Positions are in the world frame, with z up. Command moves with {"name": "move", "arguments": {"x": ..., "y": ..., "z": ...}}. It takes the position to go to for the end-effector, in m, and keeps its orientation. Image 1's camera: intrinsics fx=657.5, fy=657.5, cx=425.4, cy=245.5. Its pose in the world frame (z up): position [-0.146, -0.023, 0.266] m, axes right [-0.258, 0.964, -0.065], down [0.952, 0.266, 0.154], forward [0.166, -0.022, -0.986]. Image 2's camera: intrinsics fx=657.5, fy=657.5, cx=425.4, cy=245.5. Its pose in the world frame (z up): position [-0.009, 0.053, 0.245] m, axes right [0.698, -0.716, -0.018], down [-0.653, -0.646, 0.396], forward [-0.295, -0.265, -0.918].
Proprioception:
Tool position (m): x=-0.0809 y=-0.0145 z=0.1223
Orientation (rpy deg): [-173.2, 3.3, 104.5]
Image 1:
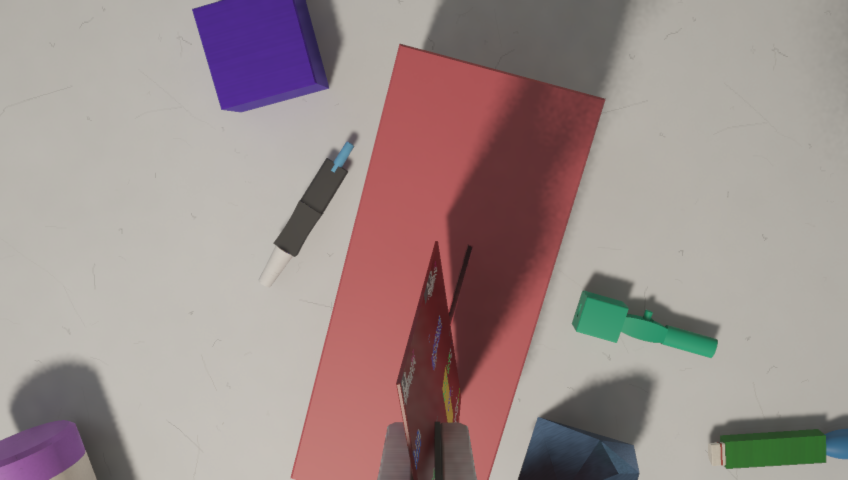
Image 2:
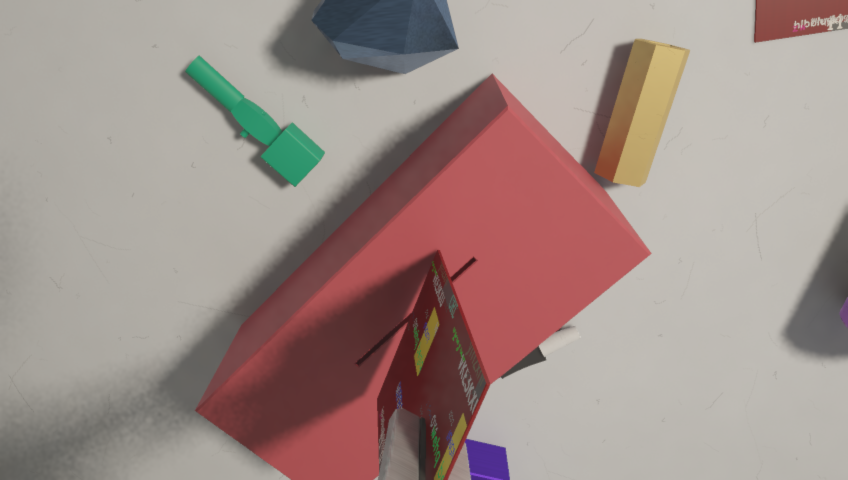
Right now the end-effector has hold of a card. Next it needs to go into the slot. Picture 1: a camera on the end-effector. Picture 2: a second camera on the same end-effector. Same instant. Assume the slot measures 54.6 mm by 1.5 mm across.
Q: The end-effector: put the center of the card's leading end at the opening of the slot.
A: {"name": "move", "arguments": {"x": -0.0781, "y": -0.0143, "z": 0.1181}}
